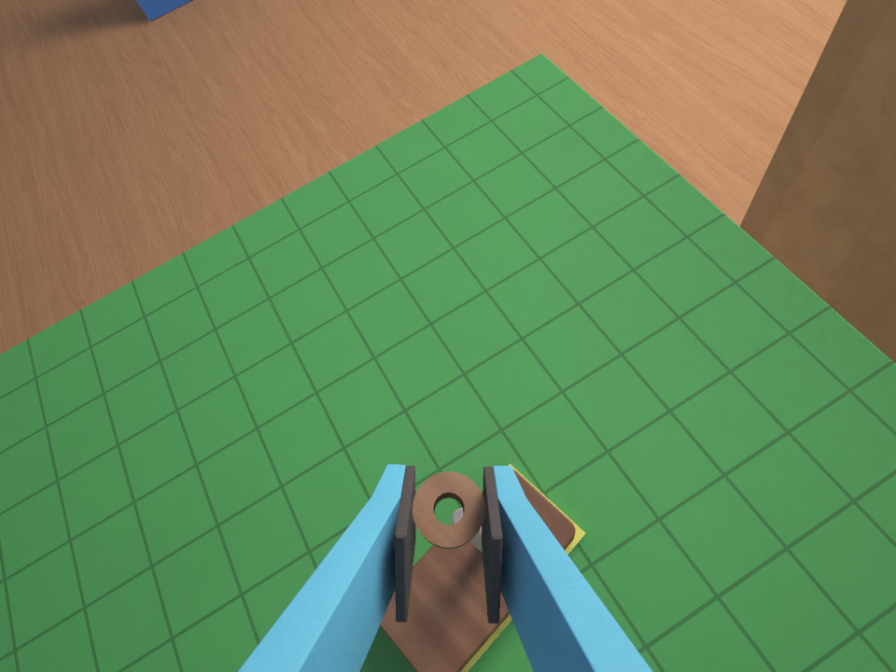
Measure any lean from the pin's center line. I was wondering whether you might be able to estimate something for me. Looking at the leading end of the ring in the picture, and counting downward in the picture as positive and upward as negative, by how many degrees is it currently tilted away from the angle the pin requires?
-4°
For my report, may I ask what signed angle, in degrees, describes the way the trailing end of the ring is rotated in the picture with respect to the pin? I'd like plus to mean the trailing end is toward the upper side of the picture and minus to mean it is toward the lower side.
-4°
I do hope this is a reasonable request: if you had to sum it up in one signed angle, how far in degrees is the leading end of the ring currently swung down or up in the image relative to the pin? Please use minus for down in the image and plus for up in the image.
+4°
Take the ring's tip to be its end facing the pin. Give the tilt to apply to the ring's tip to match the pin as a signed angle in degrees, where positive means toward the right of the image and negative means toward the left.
+9°
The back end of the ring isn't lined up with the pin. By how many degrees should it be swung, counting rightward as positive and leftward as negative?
-9°
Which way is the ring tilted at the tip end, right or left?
Left
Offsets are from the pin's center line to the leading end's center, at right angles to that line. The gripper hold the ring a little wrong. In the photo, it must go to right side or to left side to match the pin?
Right side
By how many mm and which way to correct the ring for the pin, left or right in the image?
2 mm right
